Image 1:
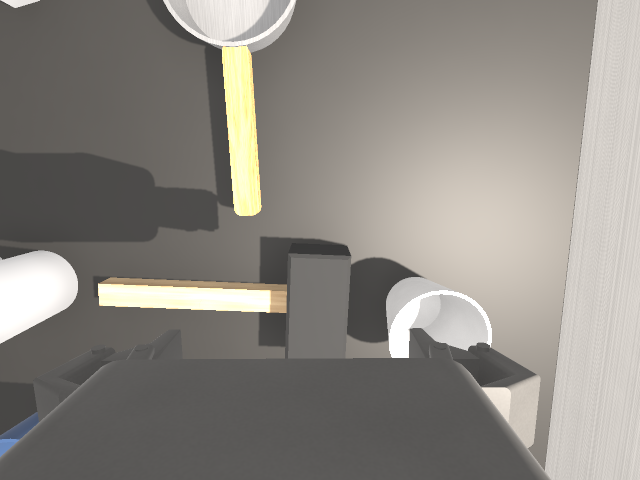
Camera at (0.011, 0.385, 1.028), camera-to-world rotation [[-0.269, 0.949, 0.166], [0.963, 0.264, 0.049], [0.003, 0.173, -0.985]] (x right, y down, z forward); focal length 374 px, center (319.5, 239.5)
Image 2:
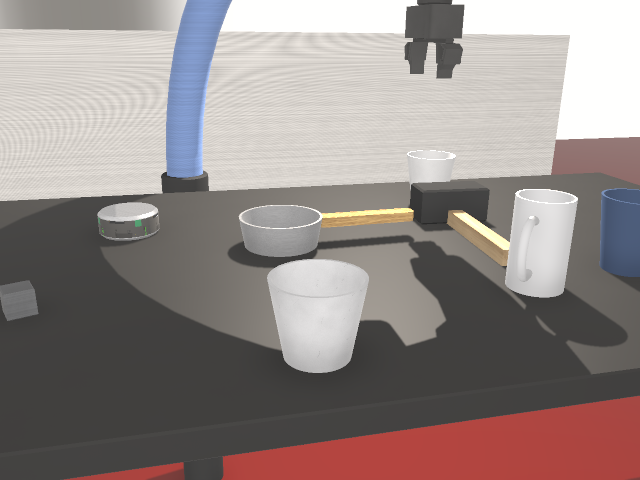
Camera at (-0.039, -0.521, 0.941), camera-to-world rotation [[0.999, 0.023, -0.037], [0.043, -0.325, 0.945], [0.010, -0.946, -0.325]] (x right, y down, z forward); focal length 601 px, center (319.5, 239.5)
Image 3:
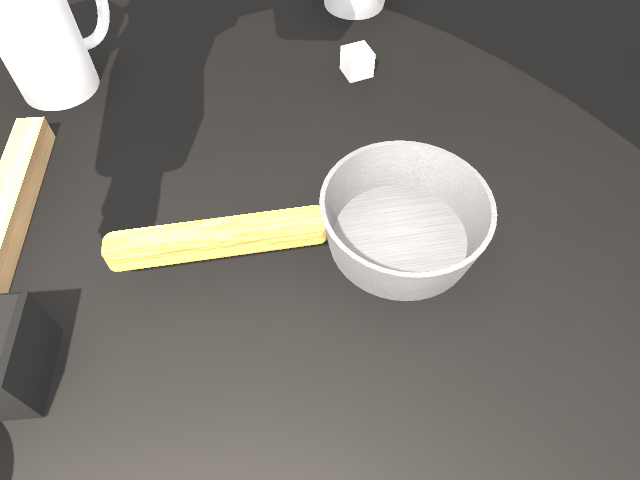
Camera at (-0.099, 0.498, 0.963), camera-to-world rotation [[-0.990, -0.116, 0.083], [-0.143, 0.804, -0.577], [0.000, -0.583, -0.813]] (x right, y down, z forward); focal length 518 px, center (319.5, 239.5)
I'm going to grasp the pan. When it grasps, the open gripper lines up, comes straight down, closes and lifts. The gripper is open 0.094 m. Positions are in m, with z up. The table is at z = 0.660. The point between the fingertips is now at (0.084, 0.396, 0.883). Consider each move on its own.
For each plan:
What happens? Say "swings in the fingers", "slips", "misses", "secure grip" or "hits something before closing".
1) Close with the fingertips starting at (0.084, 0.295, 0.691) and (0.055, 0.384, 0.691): slips
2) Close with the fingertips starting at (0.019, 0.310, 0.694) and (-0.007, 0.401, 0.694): hits something before closing
